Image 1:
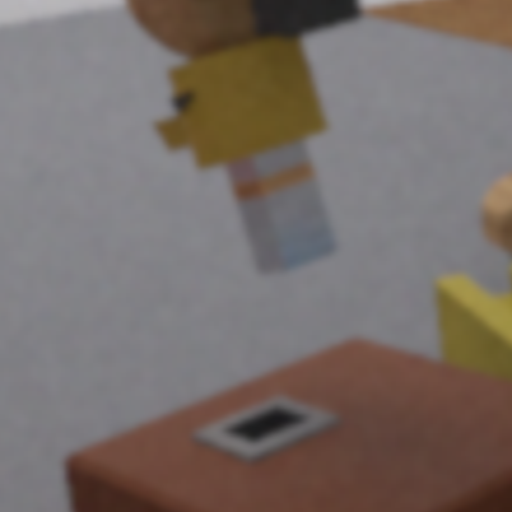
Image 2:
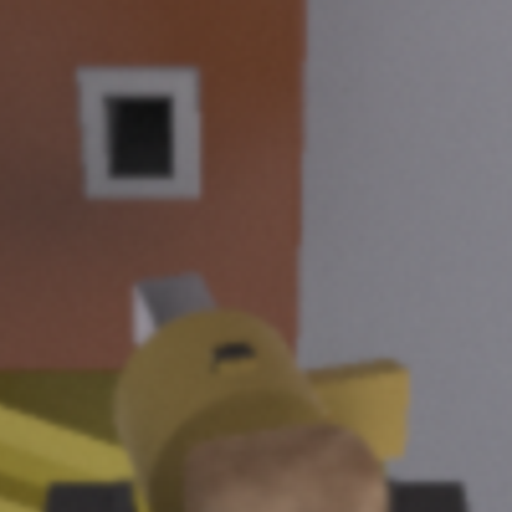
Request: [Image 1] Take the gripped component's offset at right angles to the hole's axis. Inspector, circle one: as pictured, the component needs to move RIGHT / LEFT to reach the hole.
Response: Left
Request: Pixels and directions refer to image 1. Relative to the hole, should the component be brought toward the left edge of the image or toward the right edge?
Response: It should be brought toward the left edge.
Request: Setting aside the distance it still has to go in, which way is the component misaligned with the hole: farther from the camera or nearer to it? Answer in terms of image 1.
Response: Farther
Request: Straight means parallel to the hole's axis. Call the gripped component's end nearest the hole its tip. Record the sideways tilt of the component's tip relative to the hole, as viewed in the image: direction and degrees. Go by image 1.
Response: Right, 10.3°
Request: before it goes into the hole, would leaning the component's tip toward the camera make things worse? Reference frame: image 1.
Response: yes
